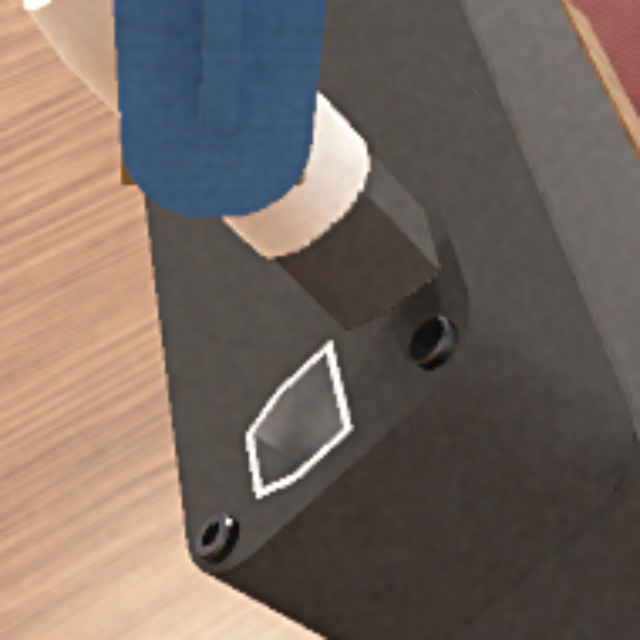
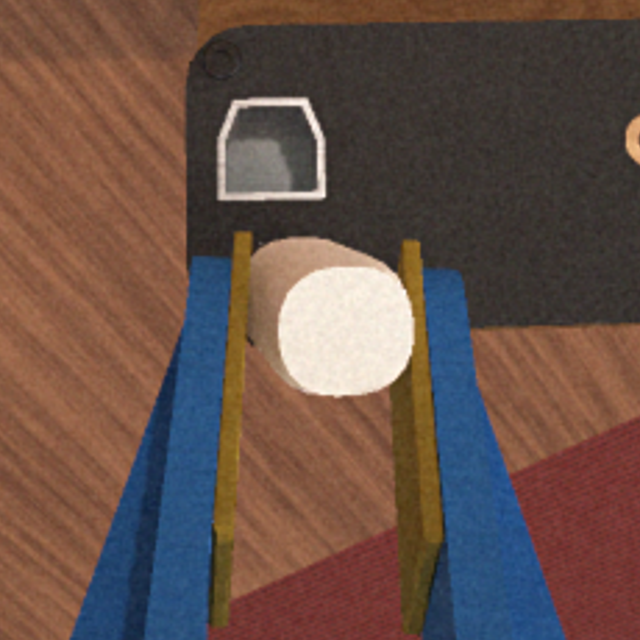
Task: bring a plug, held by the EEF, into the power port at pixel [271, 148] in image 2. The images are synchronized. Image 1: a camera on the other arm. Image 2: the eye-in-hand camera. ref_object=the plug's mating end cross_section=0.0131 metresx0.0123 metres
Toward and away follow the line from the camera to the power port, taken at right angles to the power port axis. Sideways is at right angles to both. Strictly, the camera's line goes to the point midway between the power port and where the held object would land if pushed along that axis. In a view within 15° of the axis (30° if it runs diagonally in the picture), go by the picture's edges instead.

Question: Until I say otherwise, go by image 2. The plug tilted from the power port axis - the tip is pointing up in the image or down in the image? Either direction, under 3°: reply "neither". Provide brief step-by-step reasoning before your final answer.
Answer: Tip at [287, 286]
30 mm back along its center line: [321, 311]
If it were straight, that would be at [295, 277]
The difference has a component of 34.1 px down in the image
At about 8.72 px/mm, that's 34.1 / 8.72 = 3.9 mm
Its tail end leans asin(3.9 / 30) = 7° that way, so its tip points up in the image
So: up
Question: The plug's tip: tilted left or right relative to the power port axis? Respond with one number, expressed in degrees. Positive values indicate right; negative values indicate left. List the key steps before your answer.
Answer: Tip at [287, 286]
30 mm back along its center line: [321, 311]
If it were straight, that would be at [295, 277]
The difference has a component of 25.5 px right
At about 8.52 px/mm, that's 25.5 / 8.52 = 3.0 mm
Its tail end leans asin(3.0 / 30) = 6° that way, so its tip points left
So: -6
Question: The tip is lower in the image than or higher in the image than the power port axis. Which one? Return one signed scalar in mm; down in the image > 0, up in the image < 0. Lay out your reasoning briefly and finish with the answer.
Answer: Tip at [287, 286], power port at [271, 148]
Gap along the axis ≈ 4.9 mm
Pushed straight in, it lands at [286, 287]
Its miss has a component of 139.0 px down in the image
Scale that way ≈ 6.92 px/mm
Offset = 139.0 / 6.92 = 20.1 mm
So: 20.1
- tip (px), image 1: [387, 275]
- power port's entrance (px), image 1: [295, 425]
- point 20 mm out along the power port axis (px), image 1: [156, 338]
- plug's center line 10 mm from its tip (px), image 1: [328, 214]
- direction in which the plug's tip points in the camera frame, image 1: [0.61, 0.60, 0.52]
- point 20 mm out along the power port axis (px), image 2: [273, 127]
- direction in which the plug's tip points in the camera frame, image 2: [-0.16, 0.11, 0.98]
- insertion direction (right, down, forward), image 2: [-0.06, 0.24, 0.97]
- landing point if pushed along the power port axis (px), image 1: [420, 298]
